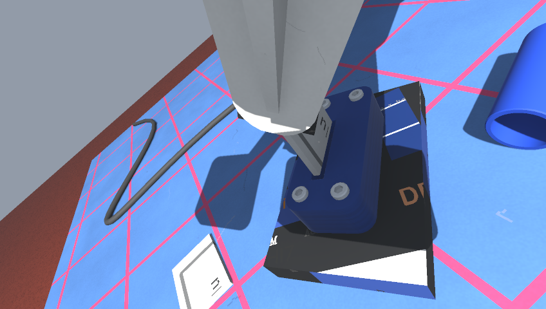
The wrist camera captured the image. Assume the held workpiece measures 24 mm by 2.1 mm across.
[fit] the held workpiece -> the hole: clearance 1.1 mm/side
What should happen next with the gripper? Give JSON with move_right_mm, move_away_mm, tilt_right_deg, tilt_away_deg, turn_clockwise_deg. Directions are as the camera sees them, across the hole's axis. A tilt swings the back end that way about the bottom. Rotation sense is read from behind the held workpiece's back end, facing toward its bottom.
{"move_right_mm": 0.0, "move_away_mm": 0.0, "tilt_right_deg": 0, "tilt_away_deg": 0, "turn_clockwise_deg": 0}

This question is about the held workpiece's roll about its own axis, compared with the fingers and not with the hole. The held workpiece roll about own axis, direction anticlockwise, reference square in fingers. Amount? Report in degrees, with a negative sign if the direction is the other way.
0

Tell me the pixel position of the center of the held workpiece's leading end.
[323, 147]

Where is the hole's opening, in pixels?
[324, 147]

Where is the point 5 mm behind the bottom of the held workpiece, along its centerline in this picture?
[317, 137]

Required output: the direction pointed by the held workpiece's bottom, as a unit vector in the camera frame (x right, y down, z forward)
[0.55, 0.63, 0.55]

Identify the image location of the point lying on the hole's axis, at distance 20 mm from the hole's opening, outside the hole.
[295, 104]

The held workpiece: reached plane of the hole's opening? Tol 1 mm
yes

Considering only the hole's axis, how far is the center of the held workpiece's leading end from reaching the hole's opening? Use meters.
0.0001 m

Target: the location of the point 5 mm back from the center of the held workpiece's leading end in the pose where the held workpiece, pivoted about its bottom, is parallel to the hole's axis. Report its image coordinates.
[317, 137]

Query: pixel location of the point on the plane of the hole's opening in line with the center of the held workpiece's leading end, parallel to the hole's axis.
[324, 147]

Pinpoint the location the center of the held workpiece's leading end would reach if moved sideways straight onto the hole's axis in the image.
[323, 147]

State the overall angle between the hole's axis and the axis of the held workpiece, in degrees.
0 degrees
